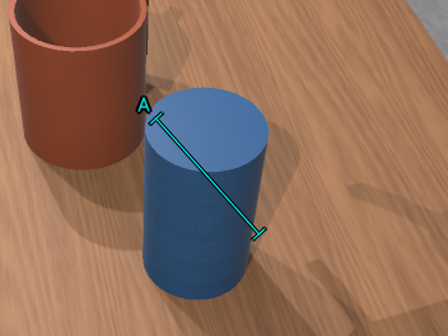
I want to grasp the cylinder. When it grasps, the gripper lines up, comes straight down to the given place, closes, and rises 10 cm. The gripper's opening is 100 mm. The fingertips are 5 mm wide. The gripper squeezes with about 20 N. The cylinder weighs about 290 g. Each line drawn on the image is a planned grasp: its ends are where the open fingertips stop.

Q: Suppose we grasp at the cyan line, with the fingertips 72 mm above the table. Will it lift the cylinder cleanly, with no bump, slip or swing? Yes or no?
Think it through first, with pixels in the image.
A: Open fingertips: (156, 118) and (258, 234)
Way in: clear.
The fingers overlap it by 33 mm from their tips.
Width at the pads: 62 mm
Once gripped, the pads press on it head-on.
Weight: about 290 g
Center of mass: (200, 198), 1 mm horizontally from the middle of where it's gripped
The pads can hold that.
Answer: Yes
